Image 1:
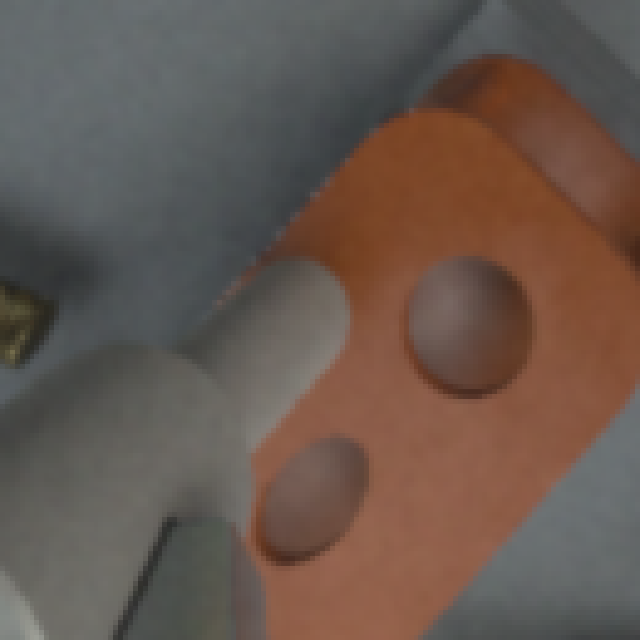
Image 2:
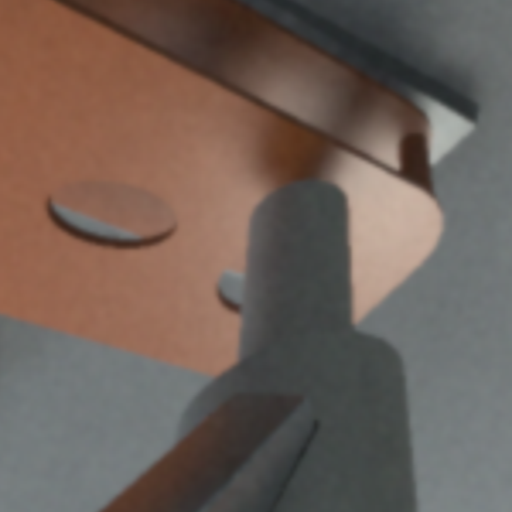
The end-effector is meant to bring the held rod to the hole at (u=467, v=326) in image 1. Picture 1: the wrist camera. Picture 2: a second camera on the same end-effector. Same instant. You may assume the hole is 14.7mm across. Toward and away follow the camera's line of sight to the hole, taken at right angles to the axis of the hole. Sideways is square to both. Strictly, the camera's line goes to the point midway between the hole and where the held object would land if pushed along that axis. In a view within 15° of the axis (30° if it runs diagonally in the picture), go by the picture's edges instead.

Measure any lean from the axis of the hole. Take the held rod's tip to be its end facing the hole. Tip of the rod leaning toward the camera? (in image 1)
No
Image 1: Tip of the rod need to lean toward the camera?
Yes
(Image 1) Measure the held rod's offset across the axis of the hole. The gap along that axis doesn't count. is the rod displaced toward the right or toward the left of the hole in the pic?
toward the left
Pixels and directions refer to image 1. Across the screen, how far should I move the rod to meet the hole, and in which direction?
14.8 mm to the right
